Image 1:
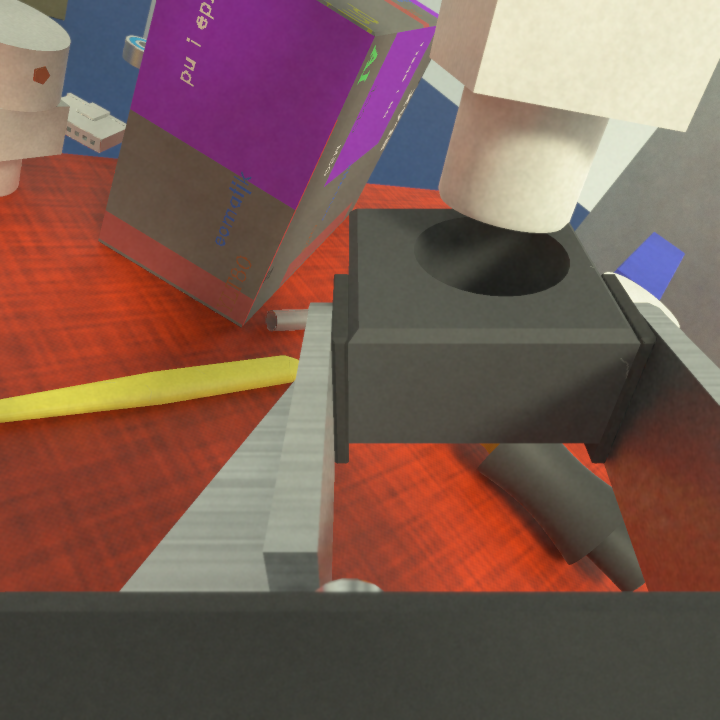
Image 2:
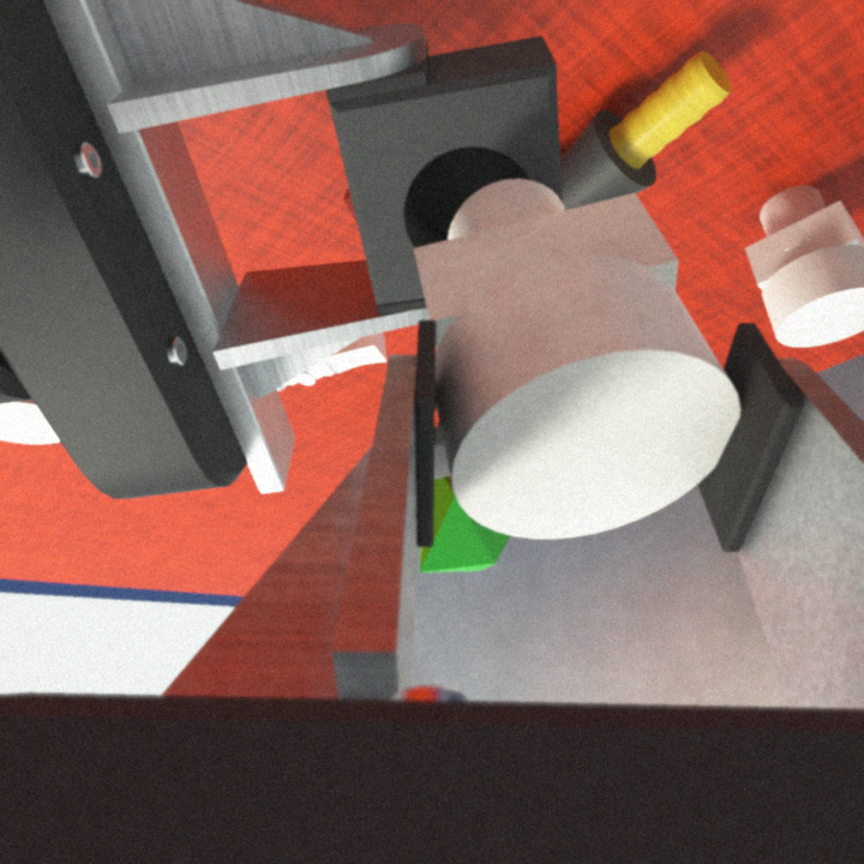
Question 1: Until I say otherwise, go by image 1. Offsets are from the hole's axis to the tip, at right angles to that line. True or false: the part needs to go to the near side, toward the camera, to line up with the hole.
True
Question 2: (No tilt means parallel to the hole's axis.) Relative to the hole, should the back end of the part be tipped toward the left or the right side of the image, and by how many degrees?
Toward the left side, 7.6 degrees
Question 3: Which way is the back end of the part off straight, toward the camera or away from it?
Away from the camera, by 10.0°.
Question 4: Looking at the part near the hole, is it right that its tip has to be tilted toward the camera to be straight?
No
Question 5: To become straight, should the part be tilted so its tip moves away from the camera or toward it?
It should be tilted so its tip moves away from the camera.
